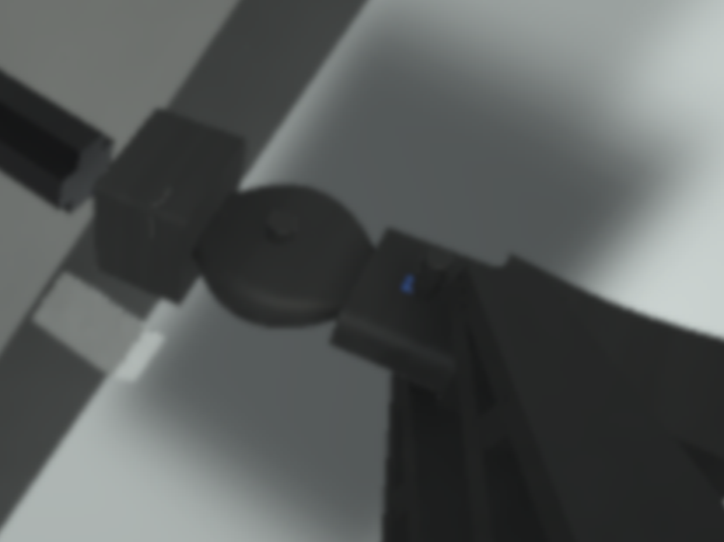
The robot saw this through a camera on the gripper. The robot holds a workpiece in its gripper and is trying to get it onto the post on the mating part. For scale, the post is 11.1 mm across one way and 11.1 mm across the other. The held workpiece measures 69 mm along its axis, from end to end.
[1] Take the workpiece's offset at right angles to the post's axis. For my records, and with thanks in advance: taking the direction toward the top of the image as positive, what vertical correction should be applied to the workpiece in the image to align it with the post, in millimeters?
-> -1.0 mm
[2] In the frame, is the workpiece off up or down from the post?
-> up
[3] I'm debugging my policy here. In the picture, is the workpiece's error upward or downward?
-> Upward
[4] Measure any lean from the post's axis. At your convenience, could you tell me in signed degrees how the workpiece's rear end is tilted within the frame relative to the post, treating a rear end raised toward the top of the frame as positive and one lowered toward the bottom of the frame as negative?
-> +10°
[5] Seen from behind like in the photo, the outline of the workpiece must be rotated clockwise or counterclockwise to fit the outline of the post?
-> clockwise
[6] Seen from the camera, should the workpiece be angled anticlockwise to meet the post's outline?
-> No
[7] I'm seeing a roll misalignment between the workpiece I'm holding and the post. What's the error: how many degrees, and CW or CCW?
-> 8° CCW
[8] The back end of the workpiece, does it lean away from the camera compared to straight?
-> No
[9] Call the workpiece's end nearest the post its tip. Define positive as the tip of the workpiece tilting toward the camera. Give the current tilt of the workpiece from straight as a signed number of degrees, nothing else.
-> -2
